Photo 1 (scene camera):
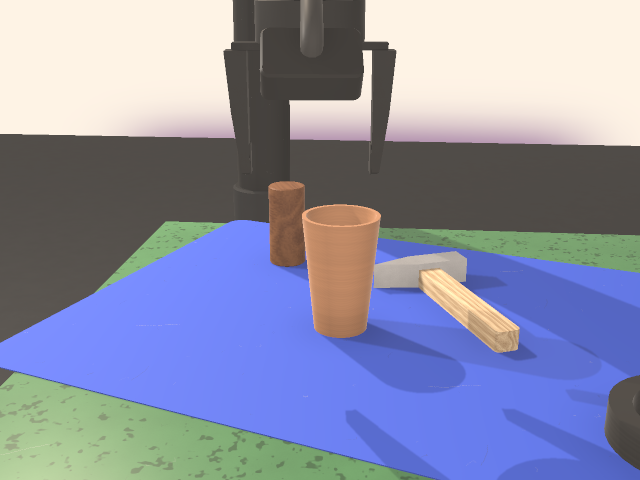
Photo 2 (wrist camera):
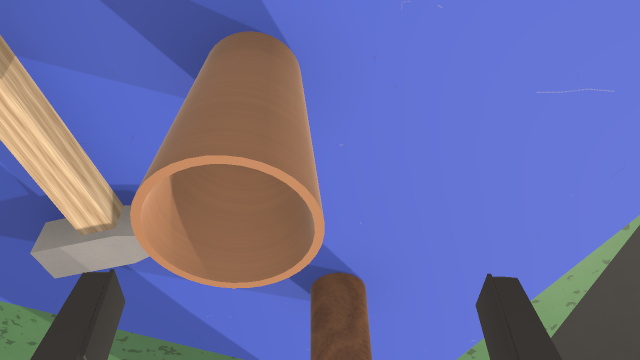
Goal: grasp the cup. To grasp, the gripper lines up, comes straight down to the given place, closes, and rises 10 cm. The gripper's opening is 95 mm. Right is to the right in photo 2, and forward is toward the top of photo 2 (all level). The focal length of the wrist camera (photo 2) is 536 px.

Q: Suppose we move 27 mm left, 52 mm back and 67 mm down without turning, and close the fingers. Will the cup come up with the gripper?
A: No

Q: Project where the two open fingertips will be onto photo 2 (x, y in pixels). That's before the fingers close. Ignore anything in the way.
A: (128, 233) and (355, 236)

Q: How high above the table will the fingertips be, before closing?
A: 82 mm
